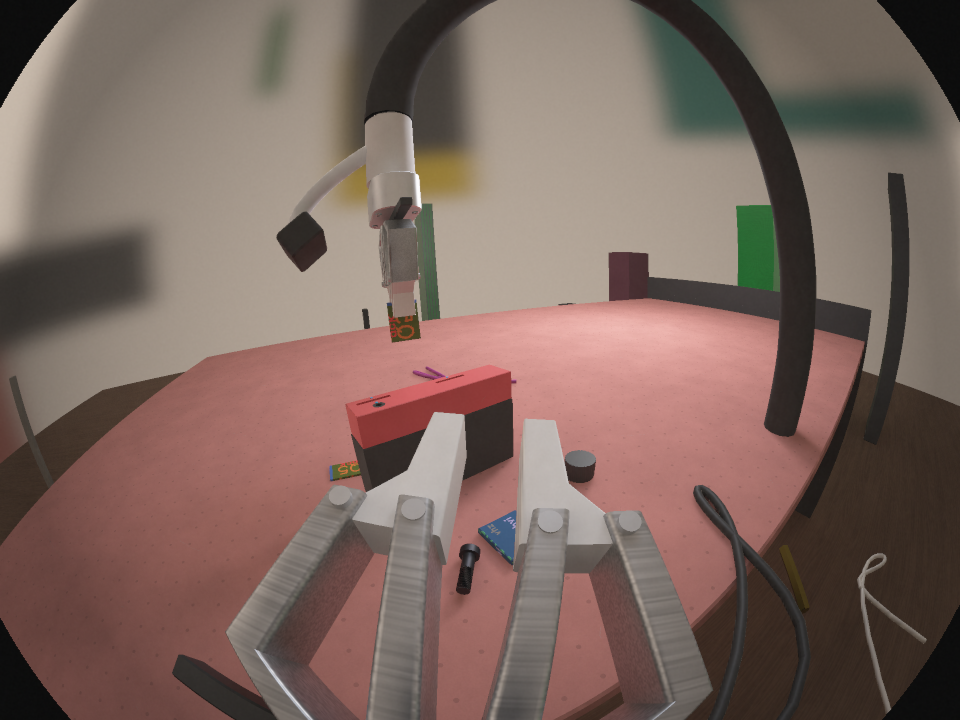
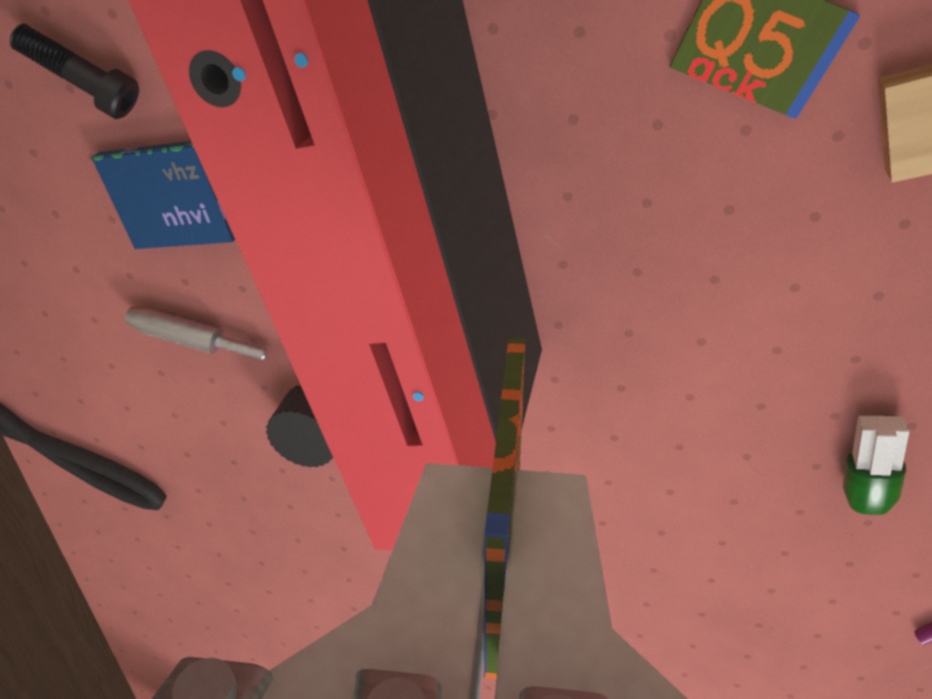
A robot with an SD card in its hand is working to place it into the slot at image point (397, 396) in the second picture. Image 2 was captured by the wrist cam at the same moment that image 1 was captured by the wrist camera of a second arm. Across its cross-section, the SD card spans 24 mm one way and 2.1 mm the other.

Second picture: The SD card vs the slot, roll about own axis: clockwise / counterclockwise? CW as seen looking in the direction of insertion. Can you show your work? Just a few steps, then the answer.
Across its leading end, its midline runs from [507, 409] to [522, 410]
Matched to the slot, that would run from [507, 410] to [522, 408]
So it's rolled about 14° clockwise
Answer: clockwise
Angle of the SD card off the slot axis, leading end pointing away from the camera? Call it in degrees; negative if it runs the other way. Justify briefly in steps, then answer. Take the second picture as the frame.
If it were straight, the SD card would be seen about 41° from end-on
It's seen about 40° from end-on
Its back end leans 41 - 40 = 1° towards the camera, so its leading end points away from the camera
Answer: 1
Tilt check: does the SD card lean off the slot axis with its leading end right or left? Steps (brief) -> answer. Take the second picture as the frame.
Leading end at [514, 409]
30 mm back along its center line: [496, 597]
If it were straight, that would be at [464, 593]
The difference has a component of 30.5 px right
At about 9.66 px/mm, that's 30.5 / 9.66 = 3.2 mm
Its back end leans asin(3.2 / 30) = 6° that way, so its leading end points left
Answer: left
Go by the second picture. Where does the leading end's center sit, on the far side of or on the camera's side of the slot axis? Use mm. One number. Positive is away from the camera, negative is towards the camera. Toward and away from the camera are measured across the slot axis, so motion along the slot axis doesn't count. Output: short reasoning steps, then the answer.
The second picture: leading end at [514, 409], slot at [397, 396]
The first picture: leading end at [406, 340], slot at [450, 378]
Let g be the gap along the axis, d the offset away from the second picture's camera, and s the offset to the right in the second picture
s ≈ 18.2 mm
In the second picture it looks -5.3 mm out along the axis: 0.69 g + 0.72 d - 0.07 s = -5.3
In the first picture it looks 33.6 mm out along the axis: 0.95 g - 0.01 d + 0.32 s = 33.6
Solving: g = 28.9 mm, d = -33.3 mm
Answer: -33.3
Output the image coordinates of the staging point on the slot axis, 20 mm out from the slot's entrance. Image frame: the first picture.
[448, 353]
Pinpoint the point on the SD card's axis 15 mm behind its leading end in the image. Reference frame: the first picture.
[403, 322]
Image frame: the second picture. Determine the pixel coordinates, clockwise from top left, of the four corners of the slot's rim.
[368, 343], [385, 342], [423, 445], [407, 446]
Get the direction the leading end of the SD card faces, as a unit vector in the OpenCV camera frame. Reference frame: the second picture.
[0.12, -0.58, 0.81]
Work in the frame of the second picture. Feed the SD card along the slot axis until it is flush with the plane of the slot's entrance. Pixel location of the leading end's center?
[545, 298]
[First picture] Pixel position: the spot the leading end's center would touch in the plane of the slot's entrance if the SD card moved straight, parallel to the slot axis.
[410, 374]
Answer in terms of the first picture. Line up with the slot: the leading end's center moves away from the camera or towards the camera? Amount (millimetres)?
towards, 21.0 mm
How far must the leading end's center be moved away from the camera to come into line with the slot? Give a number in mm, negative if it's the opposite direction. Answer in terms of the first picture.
-21.0
